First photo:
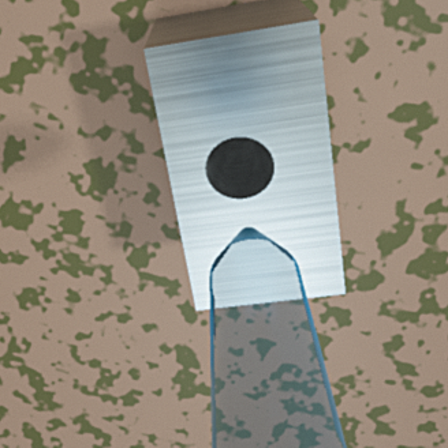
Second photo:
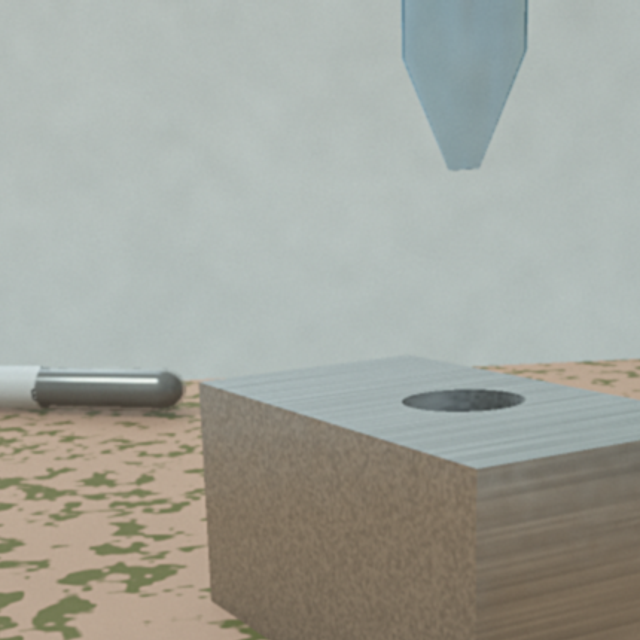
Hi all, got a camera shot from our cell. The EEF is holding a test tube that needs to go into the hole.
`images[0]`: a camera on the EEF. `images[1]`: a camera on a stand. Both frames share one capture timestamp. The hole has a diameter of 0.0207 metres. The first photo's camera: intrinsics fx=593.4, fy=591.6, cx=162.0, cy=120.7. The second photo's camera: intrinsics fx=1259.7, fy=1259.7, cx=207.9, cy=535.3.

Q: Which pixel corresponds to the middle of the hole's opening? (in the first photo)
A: (239, 168)

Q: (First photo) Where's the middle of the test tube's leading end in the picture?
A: (248, 235)

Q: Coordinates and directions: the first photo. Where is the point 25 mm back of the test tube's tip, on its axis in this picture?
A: (257, 301)

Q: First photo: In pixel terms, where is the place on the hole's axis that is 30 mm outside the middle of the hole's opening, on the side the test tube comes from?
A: (246, 219)

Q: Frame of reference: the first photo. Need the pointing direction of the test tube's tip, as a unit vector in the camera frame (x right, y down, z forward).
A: [0.06, -0.35, 0.93]

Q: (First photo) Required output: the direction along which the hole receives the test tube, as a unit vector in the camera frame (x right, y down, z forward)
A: [0.06, -0.35, 0.93]

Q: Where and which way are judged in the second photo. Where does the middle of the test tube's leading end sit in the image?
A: (463, 169)

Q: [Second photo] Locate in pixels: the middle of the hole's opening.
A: (463, 400)

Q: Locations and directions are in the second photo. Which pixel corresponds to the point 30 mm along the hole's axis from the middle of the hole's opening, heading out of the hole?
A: (463, 217)

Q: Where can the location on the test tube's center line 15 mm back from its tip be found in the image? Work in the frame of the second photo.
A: (464, 70)

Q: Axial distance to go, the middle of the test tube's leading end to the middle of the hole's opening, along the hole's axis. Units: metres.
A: 0.037 m

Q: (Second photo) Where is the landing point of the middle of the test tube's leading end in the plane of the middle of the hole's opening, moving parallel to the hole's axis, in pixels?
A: (463, 400)

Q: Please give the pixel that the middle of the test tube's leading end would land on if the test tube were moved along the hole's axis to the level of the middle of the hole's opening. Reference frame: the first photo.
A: (239, 168)

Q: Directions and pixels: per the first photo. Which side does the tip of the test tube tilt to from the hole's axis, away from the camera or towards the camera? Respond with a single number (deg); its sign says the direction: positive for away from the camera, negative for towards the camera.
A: 0

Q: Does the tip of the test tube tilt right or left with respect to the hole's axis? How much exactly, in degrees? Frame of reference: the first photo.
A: 0°

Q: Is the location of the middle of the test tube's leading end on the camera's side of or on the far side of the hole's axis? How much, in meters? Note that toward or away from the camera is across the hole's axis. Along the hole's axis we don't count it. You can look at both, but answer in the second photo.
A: 0.000 m
